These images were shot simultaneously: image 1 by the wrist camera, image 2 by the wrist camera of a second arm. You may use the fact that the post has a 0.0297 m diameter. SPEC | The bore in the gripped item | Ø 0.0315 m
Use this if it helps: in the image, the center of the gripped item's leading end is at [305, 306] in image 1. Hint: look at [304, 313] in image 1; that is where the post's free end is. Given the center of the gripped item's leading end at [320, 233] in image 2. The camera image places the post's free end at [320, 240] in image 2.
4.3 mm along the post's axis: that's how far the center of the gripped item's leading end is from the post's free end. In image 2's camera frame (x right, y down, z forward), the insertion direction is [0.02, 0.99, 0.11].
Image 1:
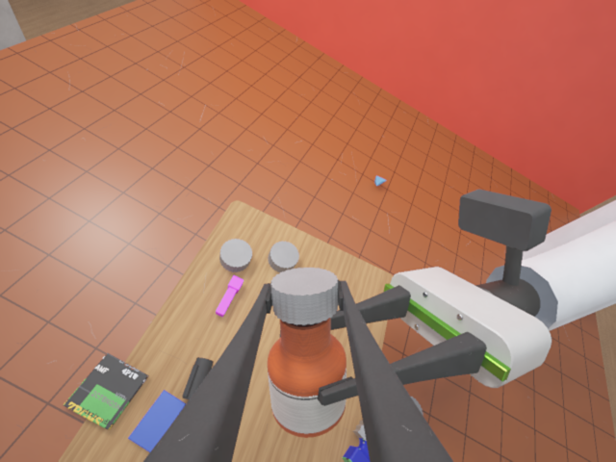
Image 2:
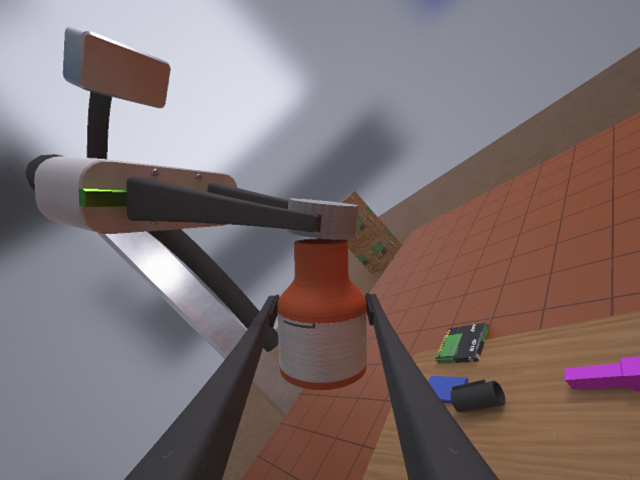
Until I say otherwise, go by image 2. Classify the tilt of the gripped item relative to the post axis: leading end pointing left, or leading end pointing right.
Left
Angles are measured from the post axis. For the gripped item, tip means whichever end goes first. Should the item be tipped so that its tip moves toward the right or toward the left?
Its tip should move toward the right.
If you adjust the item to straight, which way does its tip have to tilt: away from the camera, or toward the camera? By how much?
Toward the camera, 3 degrees
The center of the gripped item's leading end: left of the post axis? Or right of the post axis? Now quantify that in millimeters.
0.0 mm
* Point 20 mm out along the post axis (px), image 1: [303, 283]
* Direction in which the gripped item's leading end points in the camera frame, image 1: [0.03, 0.96, 0.27]
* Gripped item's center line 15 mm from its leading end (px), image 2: [323, 205]
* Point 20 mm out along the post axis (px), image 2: [320, 204]
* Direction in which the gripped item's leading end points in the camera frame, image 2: [-0.10, 0.98, 0.17]
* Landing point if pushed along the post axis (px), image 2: [321, 241]
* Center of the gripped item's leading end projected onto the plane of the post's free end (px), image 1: [305, 312]
